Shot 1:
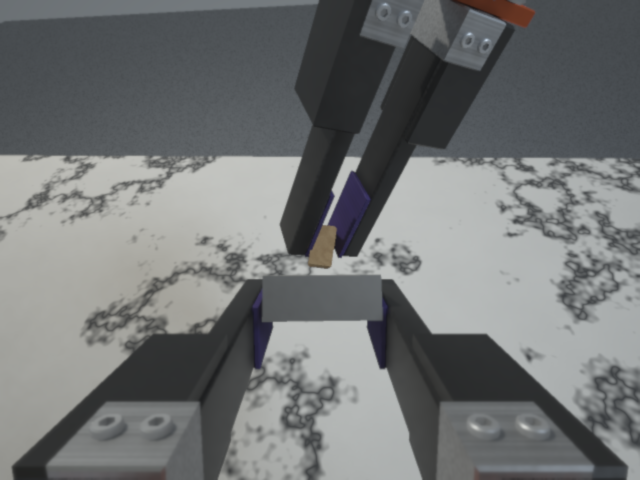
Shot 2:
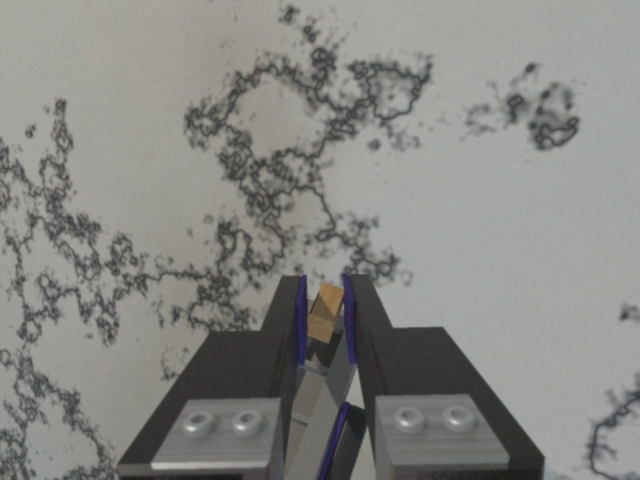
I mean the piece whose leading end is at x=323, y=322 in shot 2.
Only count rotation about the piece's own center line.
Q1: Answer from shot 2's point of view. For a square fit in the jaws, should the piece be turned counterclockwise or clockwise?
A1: Counterclockwise

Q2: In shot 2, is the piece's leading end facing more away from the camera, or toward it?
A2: Away

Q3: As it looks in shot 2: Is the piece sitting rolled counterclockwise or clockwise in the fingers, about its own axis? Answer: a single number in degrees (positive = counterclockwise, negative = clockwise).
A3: -21

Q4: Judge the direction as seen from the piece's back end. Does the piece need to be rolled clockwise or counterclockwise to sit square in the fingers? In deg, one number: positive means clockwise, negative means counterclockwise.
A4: -21
